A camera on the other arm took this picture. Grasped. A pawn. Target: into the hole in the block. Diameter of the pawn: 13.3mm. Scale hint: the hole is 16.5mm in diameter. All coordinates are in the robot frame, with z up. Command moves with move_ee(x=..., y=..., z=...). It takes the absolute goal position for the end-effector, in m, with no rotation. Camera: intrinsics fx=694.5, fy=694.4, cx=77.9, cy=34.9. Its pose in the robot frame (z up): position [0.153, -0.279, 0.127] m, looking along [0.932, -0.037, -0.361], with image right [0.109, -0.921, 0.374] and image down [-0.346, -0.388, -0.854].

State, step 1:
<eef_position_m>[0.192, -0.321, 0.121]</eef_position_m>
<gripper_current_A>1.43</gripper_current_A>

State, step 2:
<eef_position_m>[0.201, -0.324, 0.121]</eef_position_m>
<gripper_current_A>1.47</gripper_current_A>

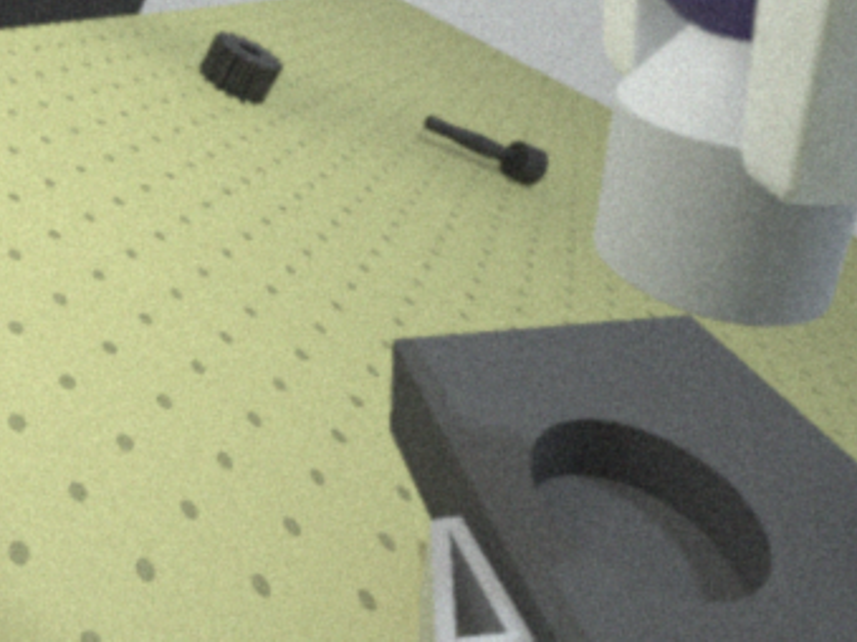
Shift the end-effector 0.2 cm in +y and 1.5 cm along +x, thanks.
move_ee(x=0.216, y=-0.322, z=0.121)

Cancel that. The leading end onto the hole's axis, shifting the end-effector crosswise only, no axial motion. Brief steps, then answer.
Now at [0.201, -0.324, 0.121]
Move by [0.000, 0.001, 0.000]
x: 0.201 + 0.000 = 0.201
y: -0.324 + 0.001 = -0.323
z: 0.121 + 0.000 = 0.121
=> move_ee(x=0.201, y=-0.323, z=0.121)
